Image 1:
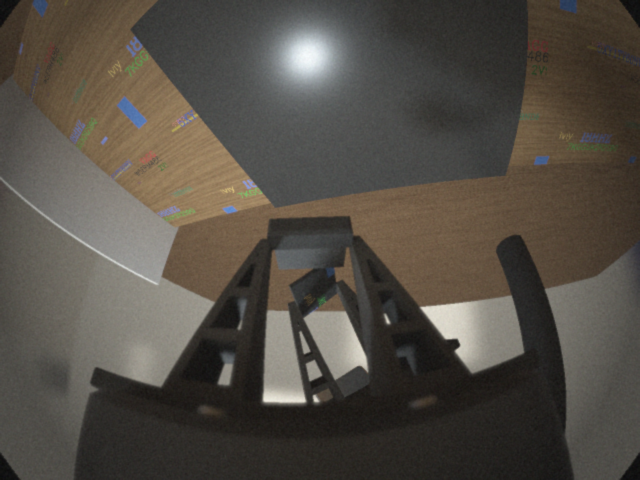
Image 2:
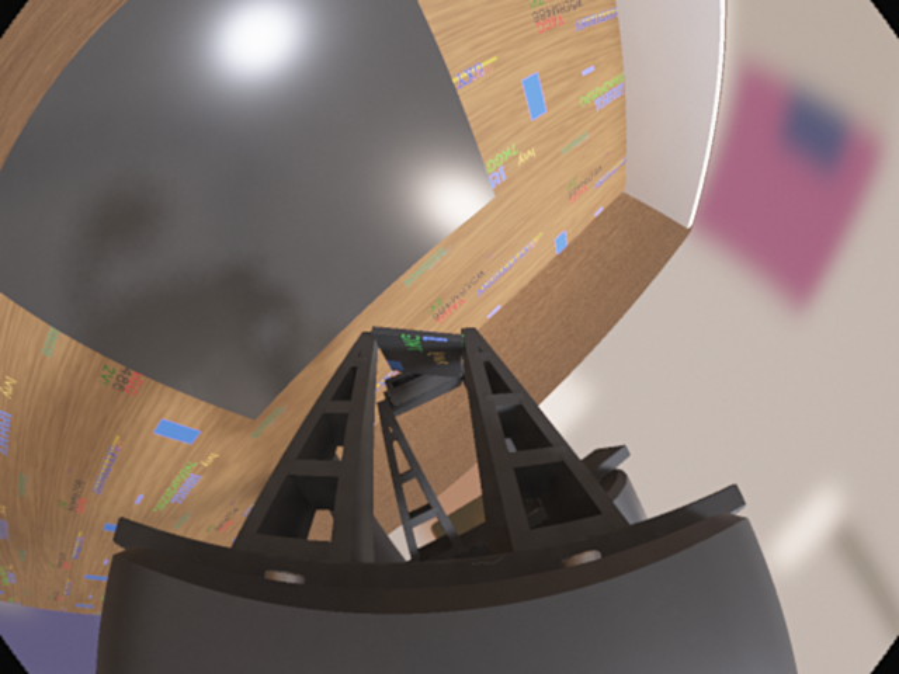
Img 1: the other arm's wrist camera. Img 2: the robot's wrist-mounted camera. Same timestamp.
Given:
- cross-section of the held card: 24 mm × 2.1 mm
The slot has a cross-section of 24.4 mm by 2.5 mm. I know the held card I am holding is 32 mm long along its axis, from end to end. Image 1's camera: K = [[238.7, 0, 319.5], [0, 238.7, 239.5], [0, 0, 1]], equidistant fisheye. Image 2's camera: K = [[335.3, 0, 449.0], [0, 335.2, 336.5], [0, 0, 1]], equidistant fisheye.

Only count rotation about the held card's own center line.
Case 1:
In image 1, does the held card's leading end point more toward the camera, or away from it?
toward
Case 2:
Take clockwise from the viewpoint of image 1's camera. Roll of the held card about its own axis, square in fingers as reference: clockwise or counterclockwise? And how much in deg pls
counterclockwise, 10°
